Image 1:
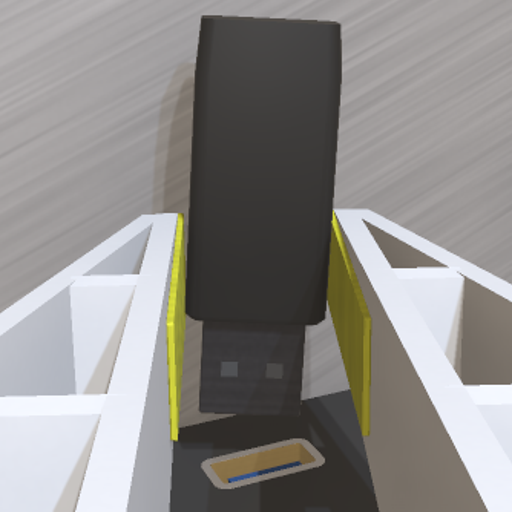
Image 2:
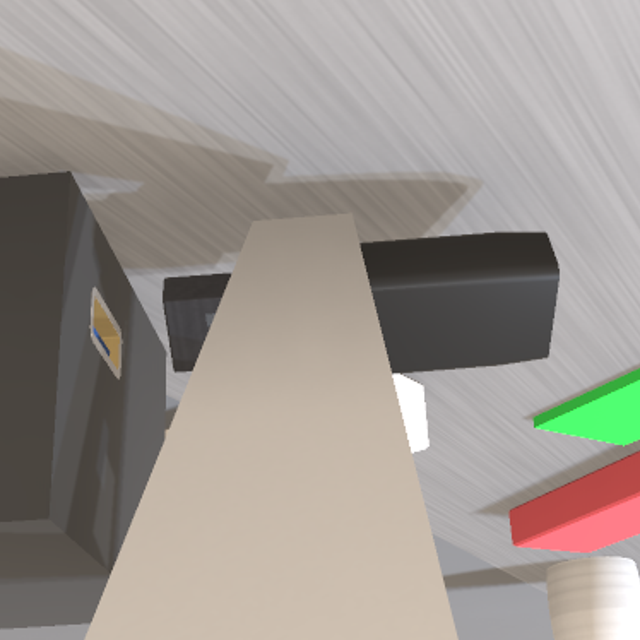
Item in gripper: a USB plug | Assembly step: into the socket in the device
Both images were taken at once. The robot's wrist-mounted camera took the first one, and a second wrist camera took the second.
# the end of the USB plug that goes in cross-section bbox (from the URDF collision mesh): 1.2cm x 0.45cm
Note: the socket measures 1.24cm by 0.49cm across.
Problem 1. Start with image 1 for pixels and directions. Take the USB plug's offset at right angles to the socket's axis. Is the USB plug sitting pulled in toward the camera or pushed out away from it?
Pulled in toward the camera, 1.2 mm.
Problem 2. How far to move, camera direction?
1.2 mm away from the camera.
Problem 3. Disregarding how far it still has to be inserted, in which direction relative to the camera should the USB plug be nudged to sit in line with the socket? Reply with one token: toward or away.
away
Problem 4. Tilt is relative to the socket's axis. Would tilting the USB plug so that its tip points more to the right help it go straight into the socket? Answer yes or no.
yes
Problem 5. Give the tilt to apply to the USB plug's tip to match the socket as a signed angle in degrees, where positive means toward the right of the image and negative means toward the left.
+4°
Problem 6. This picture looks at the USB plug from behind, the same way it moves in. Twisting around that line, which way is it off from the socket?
Clockwise.
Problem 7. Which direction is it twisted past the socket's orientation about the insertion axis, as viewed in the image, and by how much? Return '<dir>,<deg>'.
clockwise,22
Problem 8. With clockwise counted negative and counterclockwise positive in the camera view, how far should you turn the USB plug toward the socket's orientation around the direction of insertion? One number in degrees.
+22°
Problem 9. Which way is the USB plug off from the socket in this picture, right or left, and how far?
Left, 1.6 mm
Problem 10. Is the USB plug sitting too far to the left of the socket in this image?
Yes
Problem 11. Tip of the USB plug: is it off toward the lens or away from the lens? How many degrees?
Toward the lens, 5°
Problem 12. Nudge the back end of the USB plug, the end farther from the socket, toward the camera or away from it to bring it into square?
Toward the camera
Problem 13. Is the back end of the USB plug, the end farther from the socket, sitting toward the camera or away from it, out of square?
Away from it
